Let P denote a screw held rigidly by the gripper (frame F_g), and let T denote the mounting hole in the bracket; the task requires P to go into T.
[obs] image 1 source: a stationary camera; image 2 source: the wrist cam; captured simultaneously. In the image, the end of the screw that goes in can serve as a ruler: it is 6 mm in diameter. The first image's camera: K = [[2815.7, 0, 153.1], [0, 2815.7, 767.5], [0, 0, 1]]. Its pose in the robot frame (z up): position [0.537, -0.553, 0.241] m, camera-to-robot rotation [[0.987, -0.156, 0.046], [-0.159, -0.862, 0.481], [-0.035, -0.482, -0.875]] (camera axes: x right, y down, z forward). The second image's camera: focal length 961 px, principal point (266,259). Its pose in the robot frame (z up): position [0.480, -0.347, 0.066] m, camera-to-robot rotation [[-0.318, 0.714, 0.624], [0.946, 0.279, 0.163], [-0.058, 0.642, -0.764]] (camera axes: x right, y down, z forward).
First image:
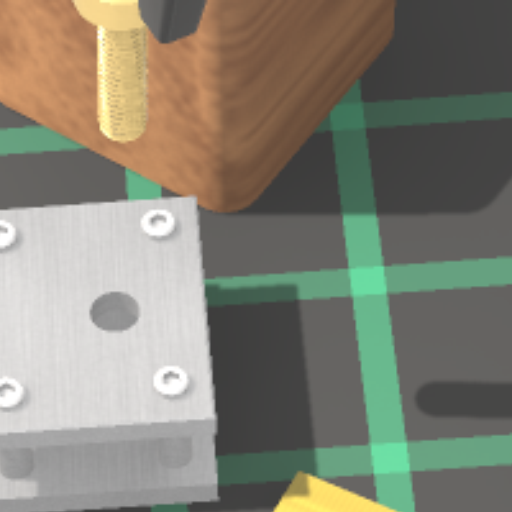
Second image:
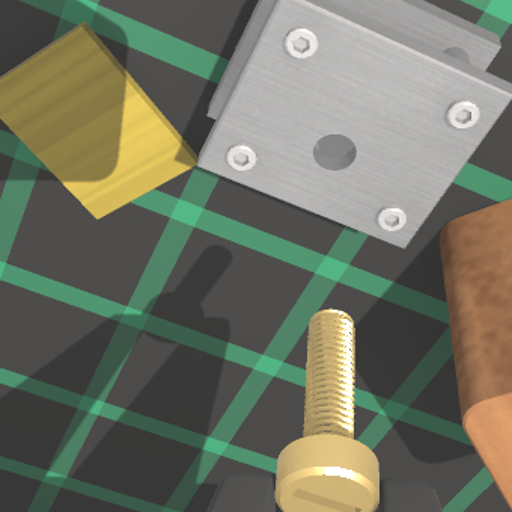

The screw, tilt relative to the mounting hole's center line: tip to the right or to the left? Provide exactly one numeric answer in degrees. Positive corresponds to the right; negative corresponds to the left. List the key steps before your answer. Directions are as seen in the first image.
Tip at (123,124)
20 mm back along its center line: (121,7)
If it were straight, that would be at (115,8)
The difference has a component of 6.3 px to the right
At about 8.55 px/mm, that's 6.3 / 8.55 = 0.7 mm
Its tail end leans asin(0.7 / 20) = 2° that way, so its tip points to the left
So: -2

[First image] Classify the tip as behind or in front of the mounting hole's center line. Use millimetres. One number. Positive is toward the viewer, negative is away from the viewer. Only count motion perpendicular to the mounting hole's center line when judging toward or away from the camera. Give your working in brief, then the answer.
The first image: tip at (123,124), mounting hole at (114,311)
The second image: tip at (331,324), mounting hole at (334,152)
Let g be the gap along the axis, d the offset away from the first image's camera, and s the offset to the right in the first image
s ≈ 2.7 mm
In the first image it looks 22.6 mm out along the axis: 0.62 g + 0.79 d = 22.6
In the second image it looks -0.3 mm across the axis (right is positive): 0.9 d - 0.45 s = -0.3
Solving: g = 35.2 mm, d = 1.0 mm
So: -1.0

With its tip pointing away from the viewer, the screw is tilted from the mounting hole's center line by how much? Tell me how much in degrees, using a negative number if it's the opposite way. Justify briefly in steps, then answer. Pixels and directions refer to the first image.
If it were straight, the screw would be seen about 42° from end-on
It's seen about 42° from end-on
Its tail end leans 42 - 42 = 0°
So: 0
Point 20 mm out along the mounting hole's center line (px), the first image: (107,214)
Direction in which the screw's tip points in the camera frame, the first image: [0.00, 0.49, 0.87]
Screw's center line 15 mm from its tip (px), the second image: (329,415)
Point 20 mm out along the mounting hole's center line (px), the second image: (334,232)
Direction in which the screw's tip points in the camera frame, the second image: [0.07, -0.67, 0.74]
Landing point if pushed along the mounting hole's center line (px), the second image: (333,168)
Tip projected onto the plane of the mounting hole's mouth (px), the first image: (134,304)

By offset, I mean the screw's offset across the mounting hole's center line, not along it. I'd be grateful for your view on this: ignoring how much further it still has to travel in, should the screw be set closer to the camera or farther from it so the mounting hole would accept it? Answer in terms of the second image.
closer

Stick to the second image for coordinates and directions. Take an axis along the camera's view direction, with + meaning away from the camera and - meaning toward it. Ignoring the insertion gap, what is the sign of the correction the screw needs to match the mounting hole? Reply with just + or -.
-
